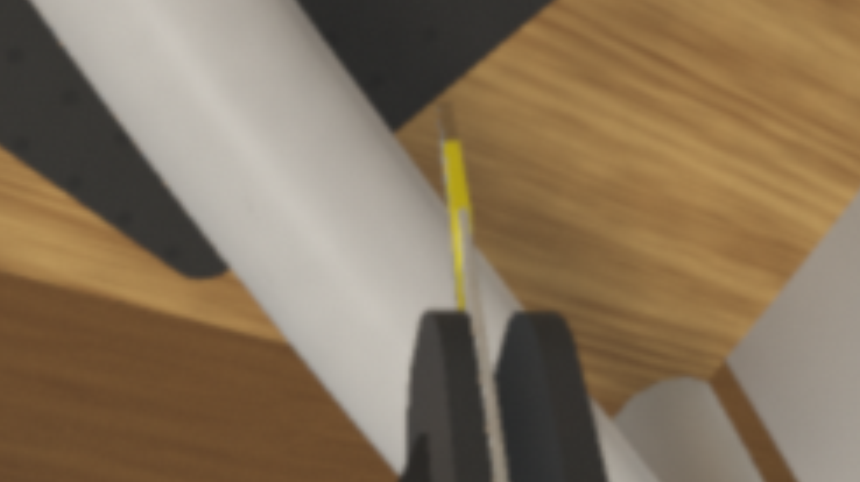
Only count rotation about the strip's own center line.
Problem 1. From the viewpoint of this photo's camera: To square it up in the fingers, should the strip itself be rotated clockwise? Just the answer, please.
Yes

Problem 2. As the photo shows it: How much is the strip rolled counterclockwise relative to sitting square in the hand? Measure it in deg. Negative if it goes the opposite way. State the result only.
12

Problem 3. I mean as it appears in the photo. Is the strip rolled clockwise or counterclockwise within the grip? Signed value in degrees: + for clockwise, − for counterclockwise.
-12

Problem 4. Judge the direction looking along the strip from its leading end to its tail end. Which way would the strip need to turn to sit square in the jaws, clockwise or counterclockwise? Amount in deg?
Counterclockwise, 12°
